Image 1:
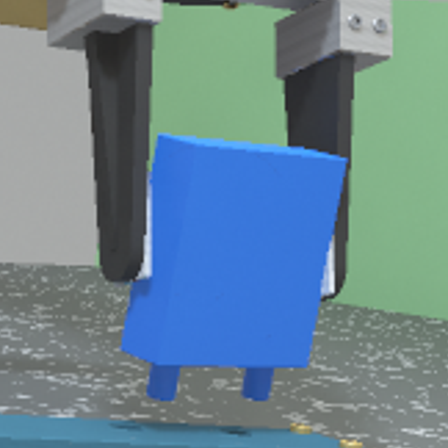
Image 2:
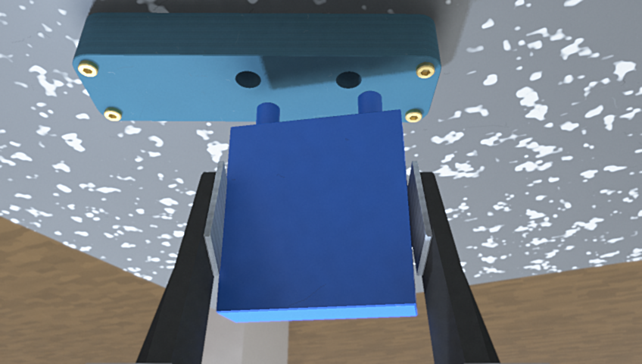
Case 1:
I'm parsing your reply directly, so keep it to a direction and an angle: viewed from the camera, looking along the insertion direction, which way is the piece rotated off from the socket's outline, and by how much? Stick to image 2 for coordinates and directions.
counterclockwise 11°

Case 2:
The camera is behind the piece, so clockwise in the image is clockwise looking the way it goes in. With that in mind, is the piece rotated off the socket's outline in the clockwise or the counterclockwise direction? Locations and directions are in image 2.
It's rotated off in the counterclockwise direction.

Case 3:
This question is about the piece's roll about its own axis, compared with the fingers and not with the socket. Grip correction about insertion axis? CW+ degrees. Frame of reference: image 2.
+11°

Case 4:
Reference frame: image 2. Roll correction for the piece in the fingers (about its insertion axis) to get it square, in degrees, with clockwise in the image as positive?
11°

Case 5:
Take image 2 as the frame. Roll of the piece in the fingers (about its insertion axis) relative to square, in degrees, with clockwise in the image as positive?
-11°

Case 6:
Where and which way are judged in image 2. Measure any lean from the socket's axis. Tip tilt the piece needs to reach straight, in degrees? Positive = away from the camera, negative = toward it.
+6°

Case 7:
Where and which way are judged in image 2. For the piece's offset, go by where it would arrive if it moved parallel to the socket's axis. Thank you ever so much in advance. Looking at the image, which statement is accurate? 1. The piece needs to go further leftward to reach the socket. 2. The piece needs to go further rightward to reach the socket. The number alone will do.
1

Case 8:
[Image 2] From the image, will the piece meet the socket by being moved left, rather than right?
Yes
